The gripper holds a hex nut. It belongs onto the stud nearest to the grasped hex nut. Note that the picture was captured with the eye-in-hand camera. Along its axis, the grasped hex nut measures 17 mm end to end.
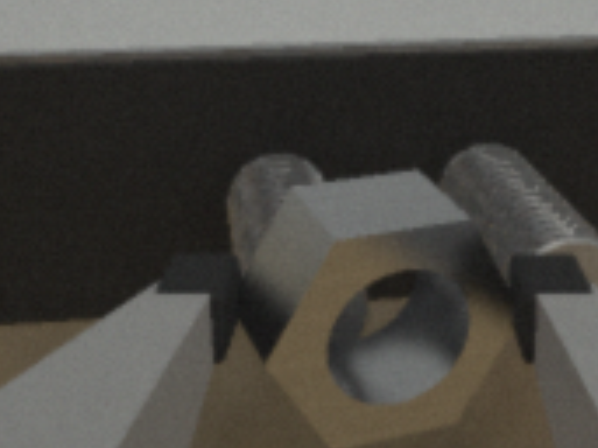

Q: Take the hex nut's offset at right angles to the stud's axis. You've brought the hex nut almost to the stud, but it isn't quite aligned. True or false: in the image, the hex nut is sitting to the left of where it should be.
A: False
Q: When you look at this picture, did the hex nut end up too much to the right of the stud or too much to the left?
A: right
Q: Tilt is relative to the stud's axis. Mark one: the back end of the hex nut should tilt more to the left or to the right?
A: left
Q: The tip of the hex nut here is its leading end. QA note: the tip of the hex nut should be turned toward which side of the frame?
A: Right
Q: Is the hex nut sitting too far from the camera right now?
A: No
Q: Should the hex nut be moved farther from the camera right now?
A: Yes
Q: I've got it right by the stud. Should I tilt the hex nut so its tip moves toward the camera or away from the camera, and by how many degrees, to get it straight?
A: Tip away from the camera, 9°
